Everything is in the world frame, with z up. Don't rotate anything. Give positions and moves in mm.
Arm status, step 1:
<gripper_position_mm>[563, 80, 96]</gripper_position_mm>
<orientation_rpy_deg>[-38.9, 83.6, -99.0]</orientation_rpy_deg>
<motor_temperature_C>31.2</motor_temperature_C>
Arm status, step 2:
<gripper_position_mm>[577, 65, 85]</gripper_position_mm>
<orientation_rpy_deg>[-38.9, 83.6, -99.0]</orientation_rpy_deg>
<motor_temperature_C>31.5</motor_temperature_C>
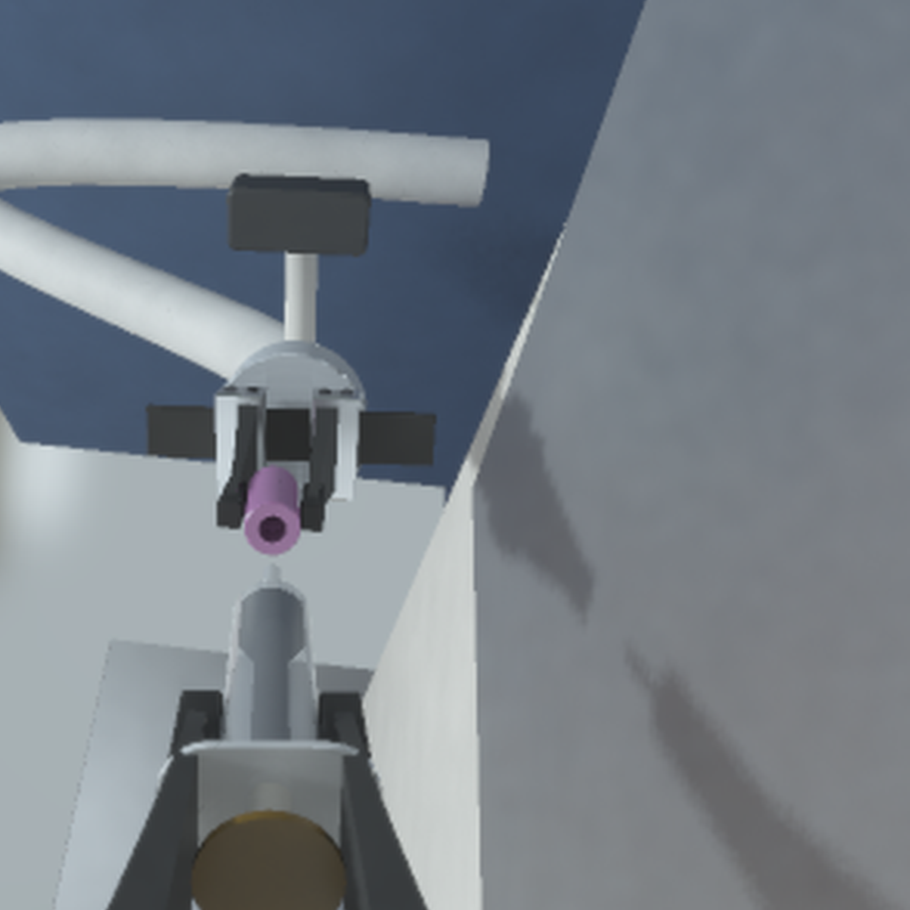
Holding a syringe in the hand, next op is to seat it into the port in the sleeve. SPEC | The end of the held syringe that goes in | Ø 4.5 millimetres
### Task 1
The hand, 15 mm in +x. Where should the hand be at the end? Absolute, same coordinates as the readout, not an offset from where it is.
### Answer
[592, 65, 85]
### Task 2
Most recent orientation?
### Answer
[-38.9, 83.6, -99.0]
